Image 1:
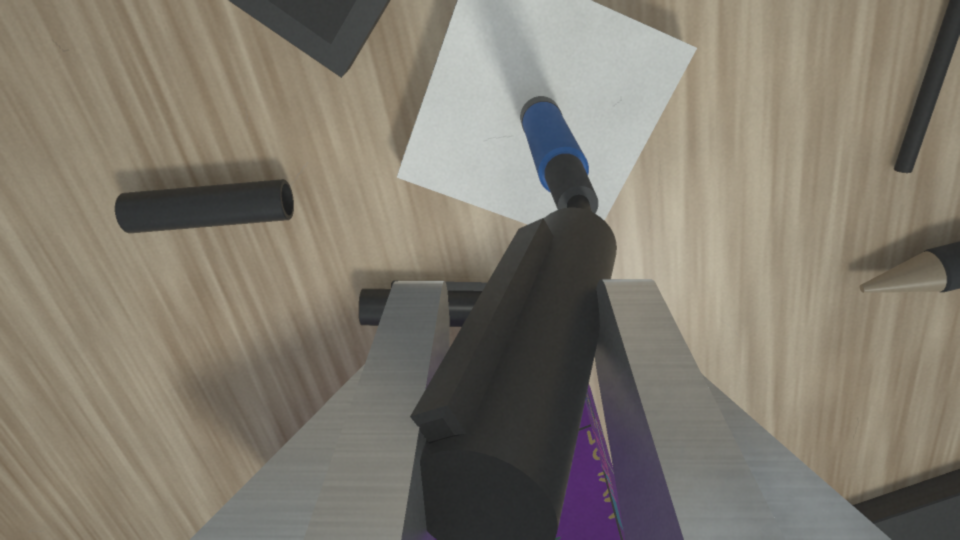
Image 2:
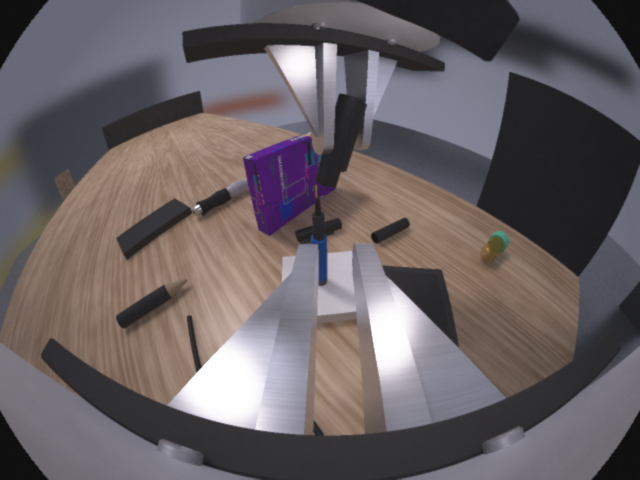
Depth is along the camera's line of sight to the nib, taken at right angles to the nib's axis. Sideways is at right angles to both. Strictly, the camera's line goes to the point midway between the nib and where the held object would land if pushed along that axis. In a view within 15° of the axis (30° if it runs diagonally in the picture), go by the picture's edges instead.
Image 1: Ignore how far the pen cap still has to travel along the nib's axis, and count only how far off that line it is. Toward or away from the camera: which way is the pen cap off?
Toward the camera
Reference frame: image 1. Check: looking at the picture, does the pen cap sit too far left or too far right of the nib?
Too far left
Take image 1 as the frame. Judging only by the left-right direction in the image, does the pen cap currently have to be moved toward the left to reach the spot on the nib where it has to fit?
No
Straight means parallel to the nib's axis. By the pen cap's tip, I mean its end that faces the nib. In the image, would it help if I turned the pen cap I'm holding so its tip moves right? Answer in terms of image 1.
No
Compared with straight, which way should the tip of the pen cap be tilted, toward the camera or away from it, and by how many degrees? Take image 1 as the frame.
Toward the camera, 8°
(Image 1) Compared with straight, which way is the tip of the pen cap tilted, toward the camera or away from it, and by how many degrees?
Away from the camera, 8°
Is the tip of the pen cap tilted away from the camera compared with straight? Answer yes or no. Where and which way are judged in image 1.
yes
